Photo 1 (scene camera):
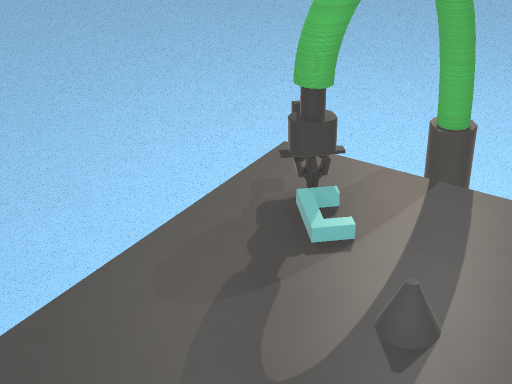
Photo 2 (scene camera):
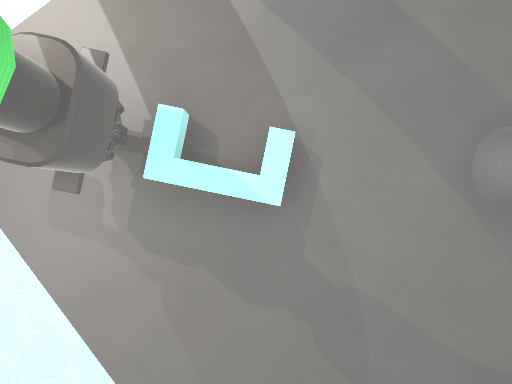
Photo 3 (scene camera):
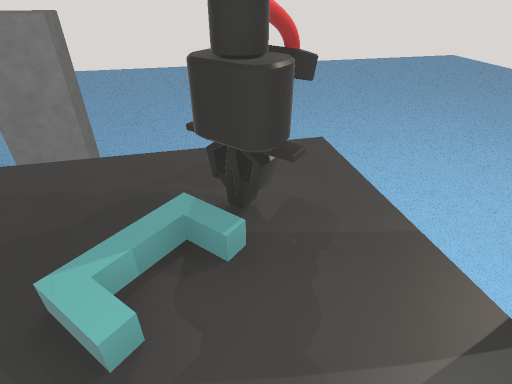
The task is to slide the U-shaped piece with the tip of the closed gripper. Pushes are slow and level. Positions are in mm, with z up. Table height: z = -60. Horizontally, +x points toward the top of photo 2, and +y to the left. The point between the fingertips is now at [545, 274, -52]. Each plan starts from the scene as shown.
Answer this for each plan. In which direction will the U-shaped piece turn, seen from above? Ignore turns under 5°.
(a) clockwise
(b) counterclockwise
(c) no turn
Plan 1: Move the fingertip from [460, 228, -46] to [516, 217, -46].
a
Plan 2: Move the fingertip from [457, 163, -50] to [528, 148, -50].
b
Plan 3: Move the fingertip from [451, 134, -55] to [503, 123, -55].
b
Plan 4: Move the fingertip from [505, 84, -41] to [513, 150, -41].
c
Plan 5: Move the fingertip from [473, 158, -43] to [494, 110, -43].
b
